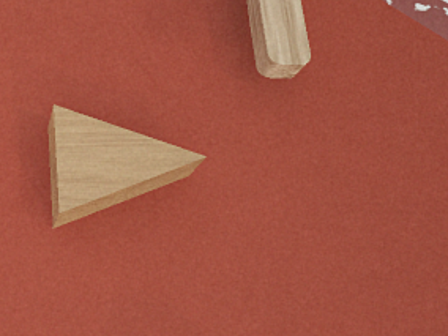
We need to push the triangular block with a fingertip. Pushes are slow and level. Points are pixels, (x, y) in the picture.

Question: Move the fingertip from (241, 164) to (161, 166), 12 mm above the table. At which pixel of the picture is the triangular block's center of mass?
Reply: (101, 166)

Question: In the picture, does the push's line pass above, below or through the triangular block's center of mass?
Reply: Through it

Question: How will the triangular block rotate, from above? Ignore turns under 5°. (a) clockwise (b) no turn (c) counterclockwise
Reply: b
